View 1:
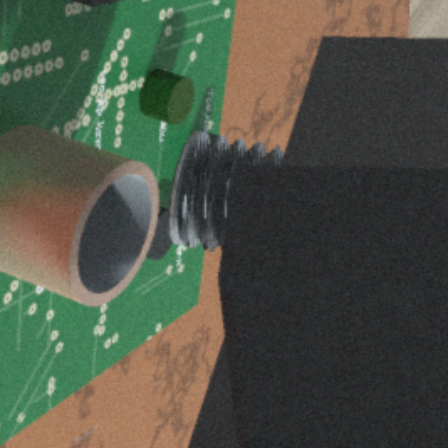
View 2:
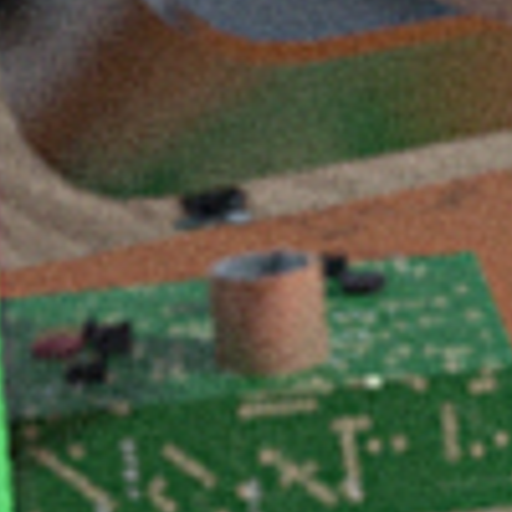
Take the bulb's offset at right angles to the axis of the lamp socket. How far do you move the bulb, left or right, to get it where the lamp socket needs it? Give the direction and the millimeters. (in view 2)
6 mm right

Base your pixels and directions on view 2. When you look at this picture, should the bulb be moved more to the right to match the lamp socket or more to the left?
right

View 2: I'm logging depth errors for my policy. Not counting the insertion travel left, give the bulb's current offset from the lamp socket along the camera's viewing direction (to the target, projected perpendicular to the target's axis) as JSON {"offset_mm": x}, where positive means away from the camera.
{"offset_mm": 4}

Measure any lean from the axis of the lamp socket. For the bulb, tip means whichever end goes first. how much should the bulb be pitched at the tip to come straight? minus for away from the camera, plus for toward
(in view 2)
-16°

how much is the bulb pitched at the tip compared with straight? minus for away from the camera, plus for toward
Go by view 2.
+16°

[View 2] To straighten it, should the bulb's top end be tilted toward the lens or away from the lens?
Toward the lens, 16 degrees.
